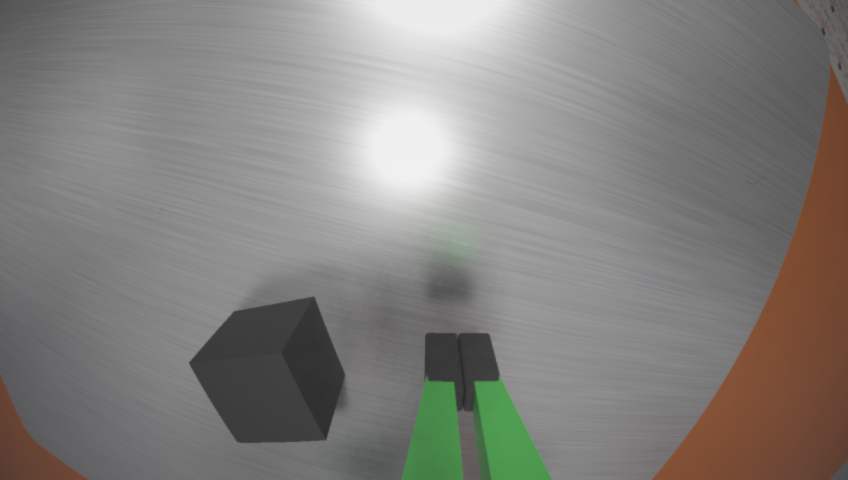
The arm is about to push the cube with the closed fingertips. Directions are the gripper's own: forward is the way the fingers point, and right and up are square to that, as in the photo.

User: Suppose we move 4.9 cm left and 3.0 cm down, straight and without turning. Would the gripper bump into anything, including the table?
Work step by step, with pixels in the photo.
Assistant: Path of the gripper's tip: [457, 343] to [312, 407]
Height above the table: 1.8 cm to 1.8 cm
After 3.7 cm, a finger hits the cube at [320, 429].
Answer: Yes.

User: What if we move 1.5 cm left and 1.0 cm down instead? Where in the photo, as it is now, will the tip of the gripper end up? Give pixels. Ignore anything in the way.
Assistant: [405, 367]

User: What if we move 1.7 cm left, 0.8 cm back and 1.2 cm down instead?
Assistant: [400, 387]

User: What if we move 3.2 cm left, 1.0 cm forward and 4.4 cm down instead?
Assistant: [365, 420]

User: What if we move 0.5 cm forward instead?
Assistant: [456, 334]

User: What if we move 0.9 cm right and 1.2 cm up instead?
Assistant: [488, 307]

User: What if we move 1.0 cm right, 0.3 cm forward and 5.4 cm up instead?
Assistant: [502, 158]
